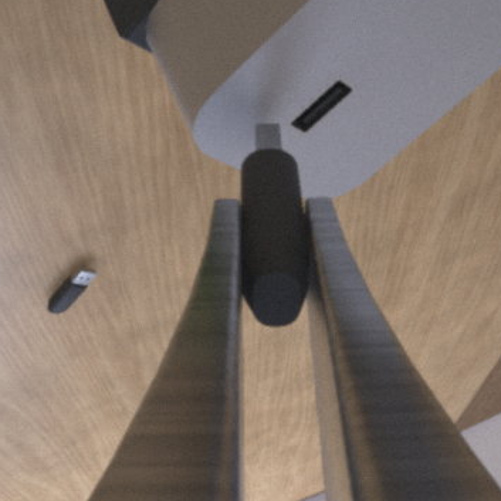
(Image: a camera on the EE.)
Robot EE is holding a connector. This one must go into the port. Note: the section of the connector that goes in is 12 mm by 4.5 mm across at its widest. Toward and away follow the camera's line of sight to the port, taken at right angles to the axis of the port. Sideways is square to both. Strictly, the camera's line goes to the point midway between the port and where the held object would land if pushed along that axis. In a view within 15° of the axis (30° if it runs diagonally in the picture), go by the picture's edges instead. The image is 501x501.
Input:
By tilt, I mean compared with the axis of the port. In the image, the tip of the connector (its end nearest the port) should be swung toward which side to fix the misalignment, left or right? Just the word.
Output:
left

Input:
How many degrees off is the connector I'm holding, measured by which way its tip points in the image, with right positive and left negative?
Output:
10°

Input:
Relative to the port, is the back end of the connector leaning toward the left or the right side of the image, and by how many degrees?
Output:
Toward the left side, 10 degrees

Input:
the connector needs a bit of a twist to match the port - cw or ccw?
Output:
cw

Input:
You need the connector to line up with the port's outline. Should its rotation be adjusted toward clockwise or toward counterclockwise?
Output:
It should be adjusted toward clockwise.

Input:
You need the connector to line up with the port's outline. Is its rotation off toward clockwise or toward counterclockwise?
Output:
It's off toward counterclockwise.

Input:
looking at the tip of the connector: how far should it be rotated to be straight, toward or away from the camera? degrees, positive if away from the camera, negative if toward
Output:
-28°

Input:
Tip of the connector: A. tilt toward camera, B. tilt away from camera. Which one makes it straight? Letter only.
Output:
A

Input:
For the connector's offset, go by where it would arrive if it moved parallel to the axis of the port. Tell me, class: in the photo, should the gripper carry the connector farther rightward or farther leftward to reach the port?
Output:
It should carry it farther rightward.

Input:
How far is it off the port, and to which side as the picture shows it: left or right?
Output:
13.0 mm to the left

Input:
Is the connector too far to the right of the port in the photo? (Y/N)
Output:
N
